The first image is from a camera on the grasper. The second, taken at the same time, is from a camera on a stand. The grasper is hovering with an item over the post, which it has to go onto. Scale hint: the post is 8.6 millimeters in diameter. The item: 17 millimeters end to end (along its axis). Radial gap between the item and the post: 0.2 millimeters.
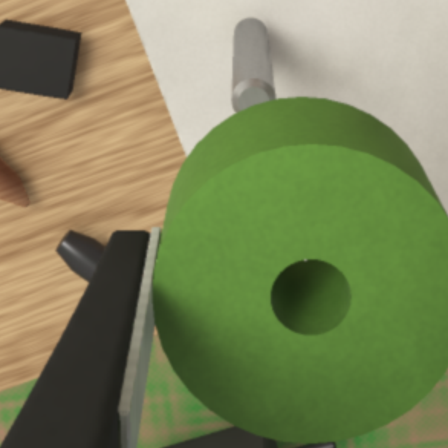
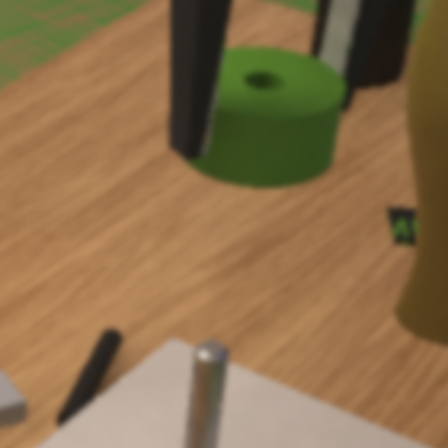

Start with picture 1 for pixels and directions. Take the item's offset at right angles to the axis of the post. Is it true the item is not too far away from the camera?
No

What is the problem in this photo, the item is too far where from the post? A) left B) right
B

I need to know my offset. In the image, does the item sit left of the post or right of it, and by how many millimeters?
Right of it, 5.4 mm

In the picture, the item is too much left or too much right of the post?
Too much right
